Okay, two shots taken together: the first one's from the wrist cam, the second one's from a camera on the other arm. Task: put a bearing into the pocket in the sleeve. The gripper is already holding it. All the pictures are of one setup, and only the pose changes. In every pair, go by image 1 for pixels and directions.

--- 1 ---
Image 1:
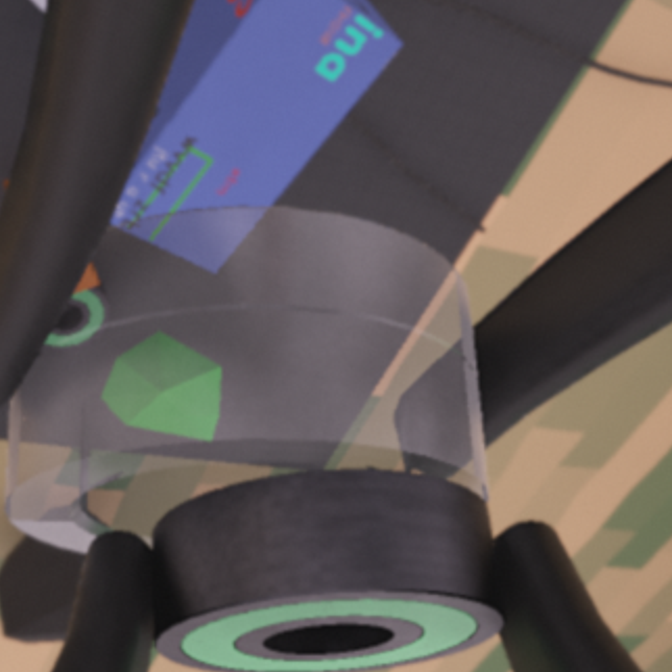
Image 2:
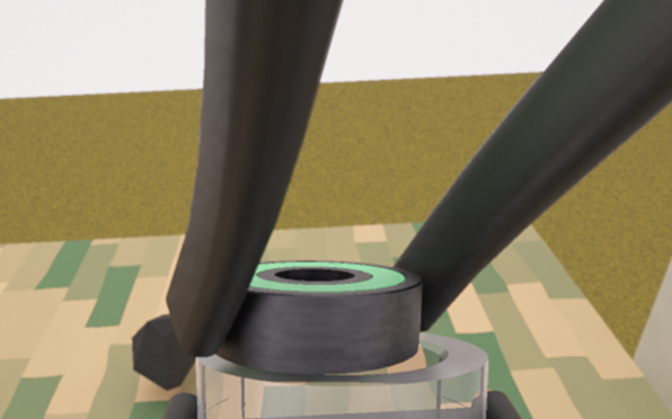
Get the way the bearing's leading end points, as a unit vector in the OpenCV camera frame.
[-0.05, -0.91, 0.42]

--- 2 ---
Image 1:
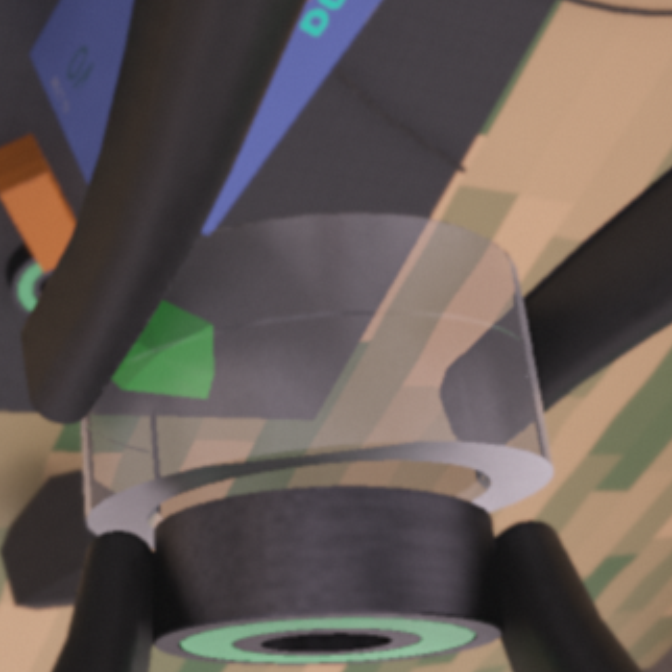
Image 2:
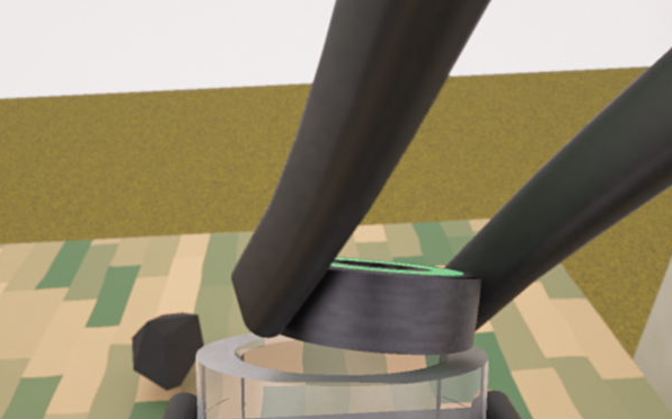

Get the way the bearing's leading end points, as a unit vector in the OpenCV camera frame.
[-0.02, -0.94, 0.34]

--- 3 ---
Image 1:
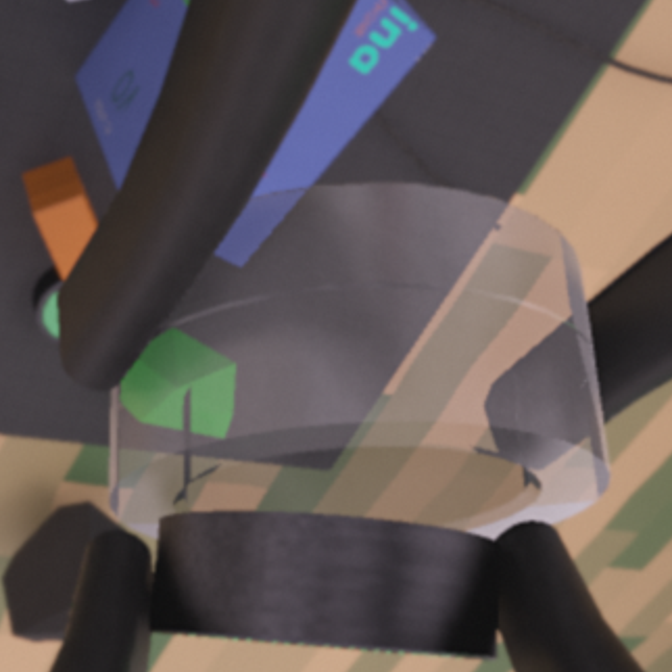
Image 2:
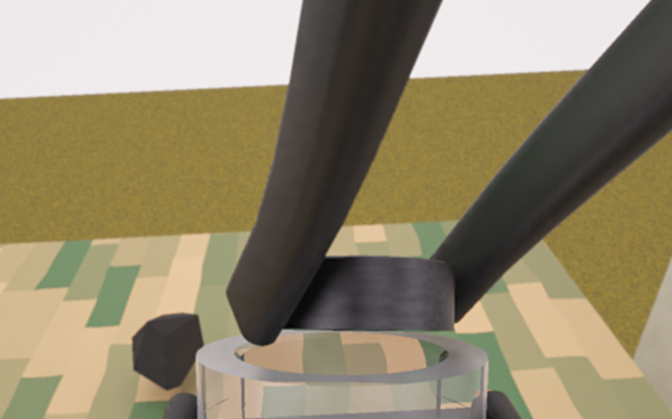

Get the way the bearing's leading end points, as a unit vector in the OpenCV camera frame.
[0.08, -0.98, 0.20]

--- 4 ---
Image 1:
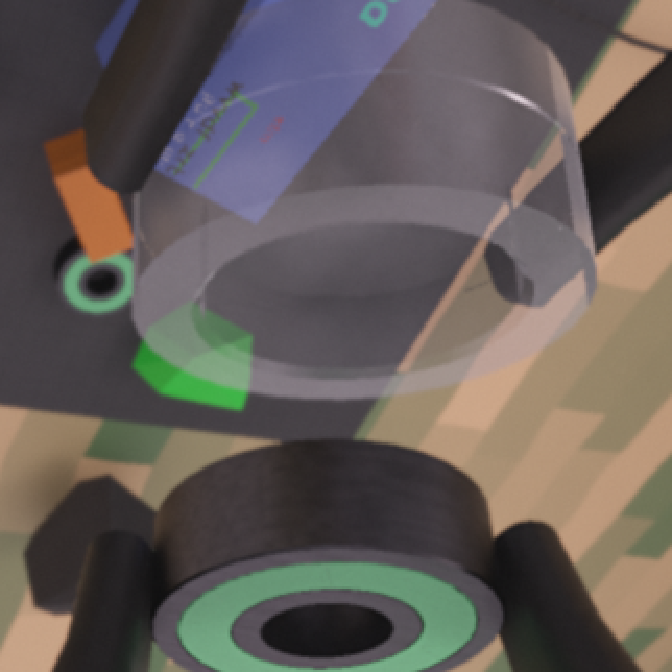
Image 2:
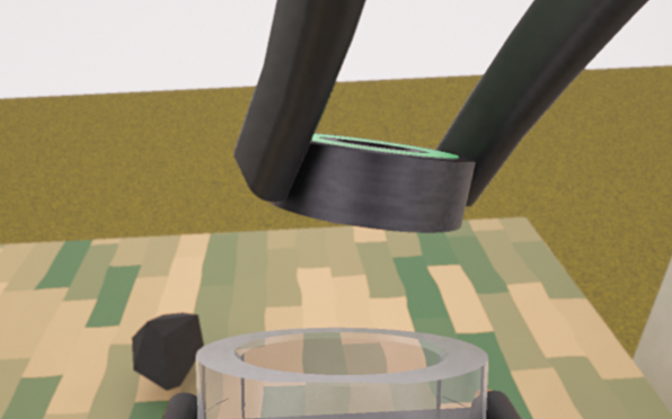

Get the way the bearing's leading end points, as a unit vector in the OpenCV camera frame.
[-0.01, -0.82, 0.57]
